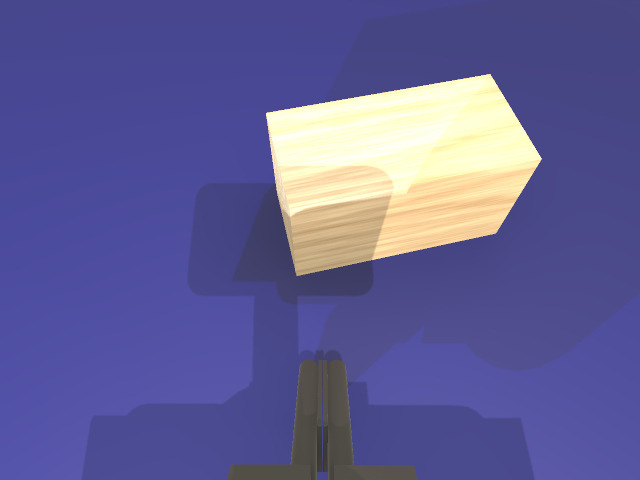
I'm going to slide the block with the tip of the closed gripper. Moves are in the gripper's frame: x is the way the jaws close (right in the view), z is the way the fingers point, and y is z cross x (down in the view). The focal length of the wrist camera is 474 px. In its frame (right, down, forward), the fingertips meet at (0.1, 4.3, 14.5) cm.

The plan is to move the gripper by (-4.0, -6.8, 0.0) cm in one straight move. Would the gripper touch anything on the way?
No.
